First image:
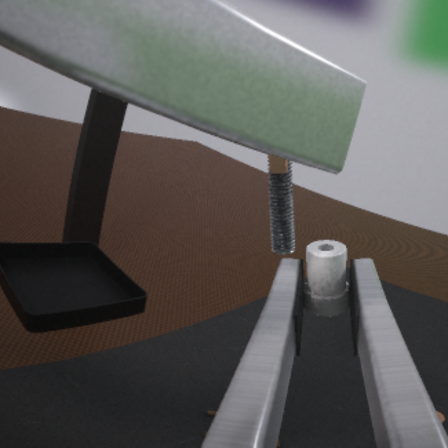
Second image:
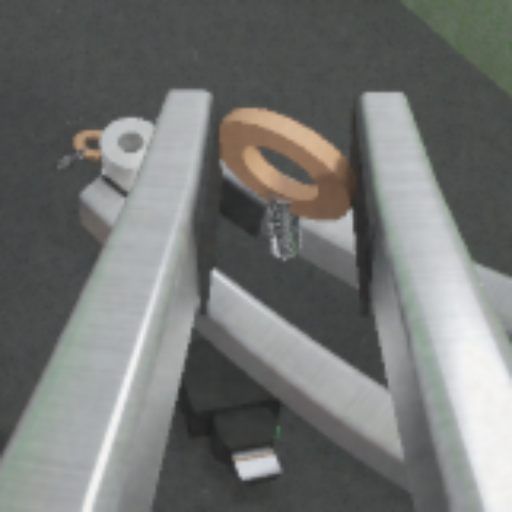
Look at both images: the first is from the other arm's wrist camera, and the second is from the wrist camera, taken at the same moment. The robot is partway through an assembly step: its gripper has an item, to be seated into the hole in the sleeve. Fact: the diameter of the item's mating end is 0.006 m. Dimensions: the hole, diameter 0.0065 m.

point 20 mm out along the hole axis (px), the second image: [124, 98]
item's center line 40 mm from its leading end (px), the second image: [285, 149]
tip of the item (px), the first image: [283, 250]
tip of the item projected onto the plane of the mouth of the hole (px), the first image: [287, 324]
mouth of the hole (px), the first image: [326, 247]

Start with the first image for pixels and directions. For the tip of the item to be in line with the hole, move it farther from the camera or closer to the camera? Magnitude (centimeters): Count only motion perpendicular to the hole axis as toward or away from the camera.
farther, 5.13 cm
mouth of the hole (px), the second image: [131, 142]
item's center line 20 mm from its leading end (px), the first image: [280, 174]
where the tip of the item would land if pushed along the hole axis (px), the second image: [280, 289]
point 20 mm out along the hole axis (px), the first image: [325, 200]
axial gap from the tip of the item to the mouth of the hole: 2.41 cm

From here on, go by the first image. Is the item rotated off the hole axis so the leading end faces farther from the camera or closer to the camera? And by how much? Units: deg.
closer, 2.3°
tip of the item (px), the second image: [285, 246]

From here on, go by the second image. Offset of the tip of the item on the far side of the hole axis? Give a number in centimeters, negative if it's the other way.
-4.21

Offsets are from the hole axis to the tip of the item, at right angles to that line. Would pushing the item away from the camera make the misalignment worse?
No
